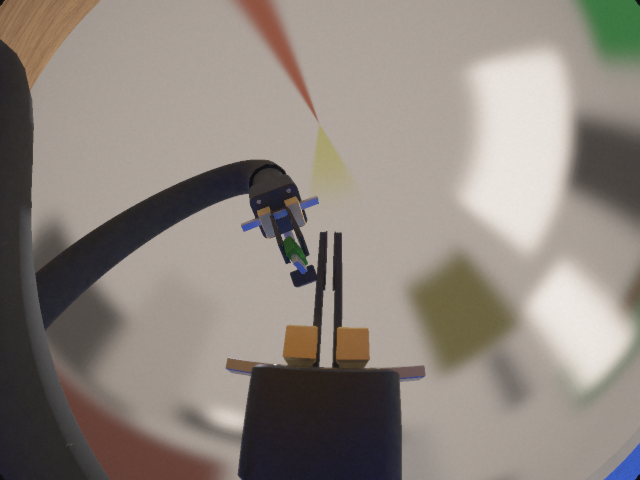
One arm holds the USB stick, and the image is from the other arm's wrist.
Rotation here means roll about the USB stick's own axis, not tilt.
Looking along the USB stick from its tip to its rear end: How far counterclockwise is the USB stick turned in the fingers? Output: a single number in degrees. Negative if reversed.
19
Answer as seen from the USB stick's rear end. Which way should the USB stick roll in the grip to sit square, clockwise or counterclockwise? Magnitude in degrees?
counterclockwise, 19°
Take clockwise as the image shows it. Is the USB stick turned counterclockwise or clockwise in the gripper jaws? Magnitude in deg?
counterclockwise, 19°
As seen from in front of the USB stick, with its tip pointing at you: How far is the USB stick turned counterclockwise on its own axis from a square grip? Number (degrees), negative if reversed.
19
